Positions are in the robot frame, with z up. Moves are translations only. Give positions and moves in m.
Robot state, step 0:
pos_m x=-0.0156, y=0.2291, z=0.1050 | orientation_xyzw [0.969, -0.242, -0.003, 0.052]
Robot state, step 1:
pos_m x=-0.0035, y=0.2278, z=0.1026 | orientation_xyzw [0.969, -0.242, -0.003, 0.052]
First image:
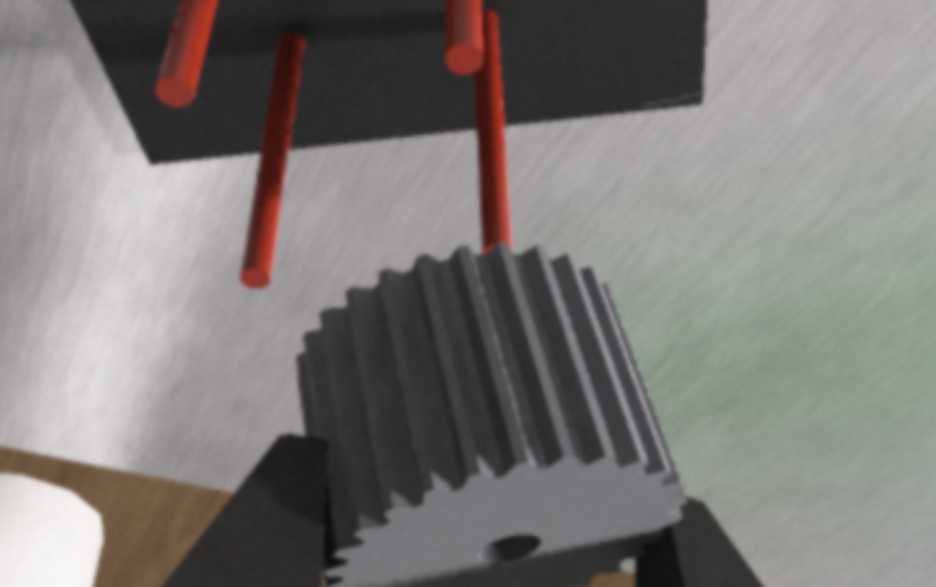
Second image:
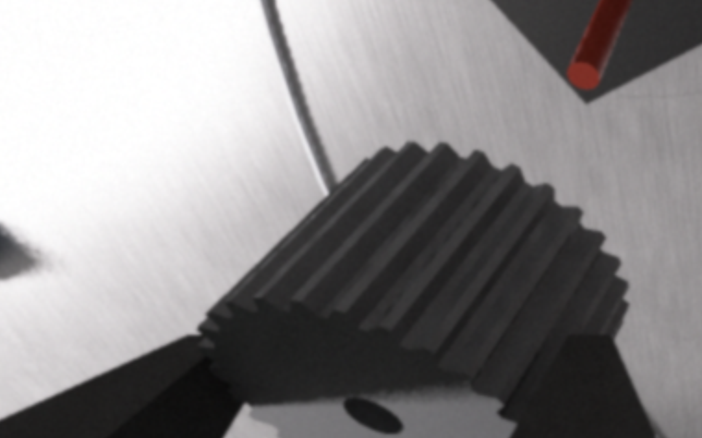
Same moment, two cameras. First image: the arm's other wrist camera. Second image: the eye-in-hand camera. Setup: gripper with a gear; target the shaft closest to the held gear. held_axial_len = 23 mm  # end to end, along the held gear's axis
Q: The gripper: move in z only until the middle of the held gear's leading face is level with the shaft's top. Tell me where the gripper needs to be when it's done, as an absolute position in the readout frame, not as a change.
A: x=-0.0035, y=0.2278, z=0.0562
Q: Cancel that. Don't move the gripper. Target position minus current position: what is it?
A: x=0.0000, y=0.0000, z=0.0000
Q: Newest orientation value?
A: [0.969, -0.242, -0.003, 0.052]
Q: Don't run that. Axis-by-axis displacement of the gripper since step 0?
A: x=0.0121, y=-0.0013, z=-0.0024
